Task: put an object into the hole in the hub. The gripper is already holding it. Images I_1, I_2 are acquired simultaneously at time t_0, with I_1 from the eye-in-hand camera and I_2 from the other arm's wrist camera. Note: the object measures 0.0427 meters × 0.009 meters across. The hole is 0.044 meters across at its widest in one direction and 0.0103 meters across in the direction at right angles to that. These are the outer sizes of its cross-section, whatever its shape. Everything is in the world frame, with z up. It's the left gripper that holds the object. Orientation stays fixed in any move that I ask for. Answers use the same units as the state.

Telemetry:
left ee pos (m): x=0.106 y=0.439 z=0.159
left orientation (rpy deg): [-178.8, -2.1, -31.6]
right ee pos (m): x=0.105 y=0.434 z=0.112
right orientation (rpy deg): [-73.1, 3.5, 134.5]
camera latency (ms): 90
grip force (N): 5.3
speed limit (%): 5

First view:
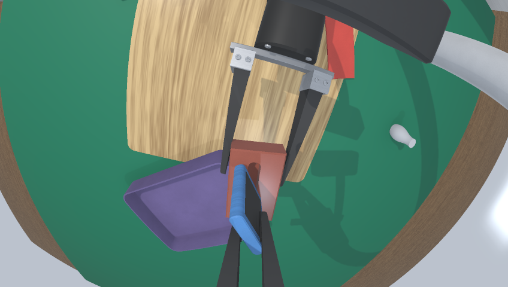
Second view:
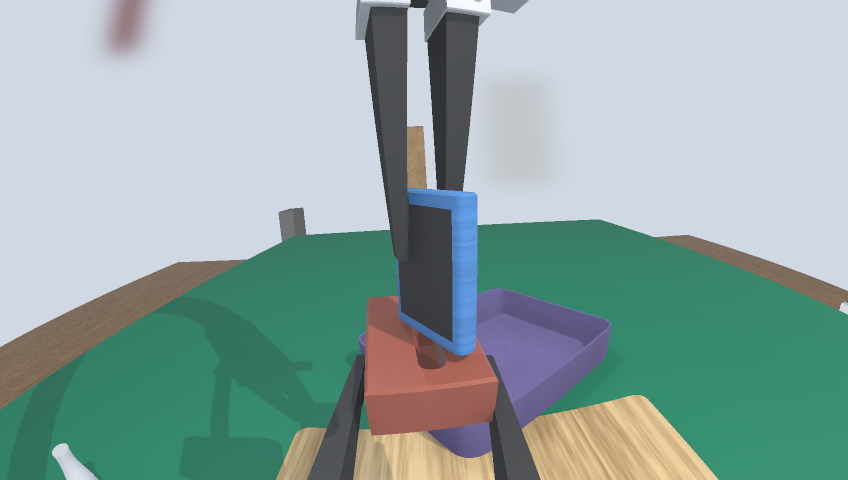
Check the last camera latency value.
90 ms
